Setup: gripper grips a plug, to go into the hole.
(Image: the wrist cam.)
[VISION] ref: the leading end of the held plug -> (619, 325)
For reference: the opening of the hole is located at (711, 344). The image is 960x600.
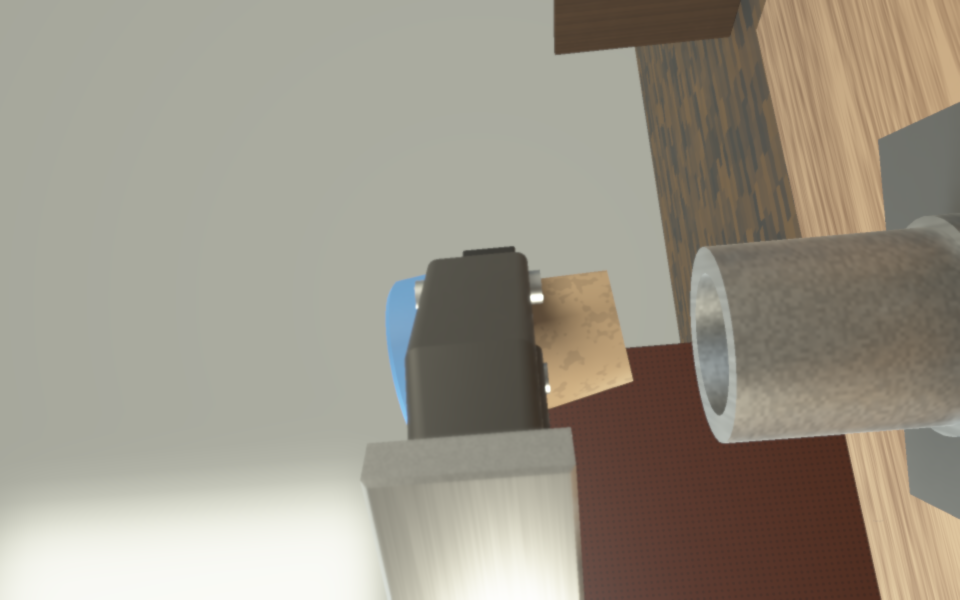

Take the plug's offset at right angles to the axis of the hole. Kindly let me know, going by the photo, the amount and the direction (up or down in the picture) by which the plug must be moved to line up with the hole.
Down, 5.0 mm
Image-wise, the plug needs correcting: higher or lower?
Lower
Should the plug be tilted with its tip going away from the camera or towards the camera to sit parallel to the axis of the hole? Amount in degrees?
away, 6°
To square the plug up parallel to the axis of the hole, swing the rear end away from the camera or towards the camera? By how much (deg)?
towards, 6°
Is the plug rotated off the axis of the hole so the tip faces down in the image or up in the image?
up
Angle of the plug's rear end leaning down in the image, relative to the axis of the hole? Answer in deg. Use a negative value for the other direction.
8
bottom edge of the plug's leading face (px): (632, 380)
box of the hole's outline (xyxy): [695, 273, 728, 415]
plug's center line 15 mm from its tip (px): (542, 342)
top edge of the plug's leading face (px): (606, 270)
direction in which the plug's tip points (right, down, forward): [0.96, -0.23, -0.15]
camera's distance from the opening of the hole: 16.3 cm
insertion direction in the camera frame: [0.99, -0.09, -0.06]
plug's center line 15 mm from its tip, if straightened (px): (540, 332)
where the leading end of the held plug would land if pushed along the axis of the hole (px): (707, 317)
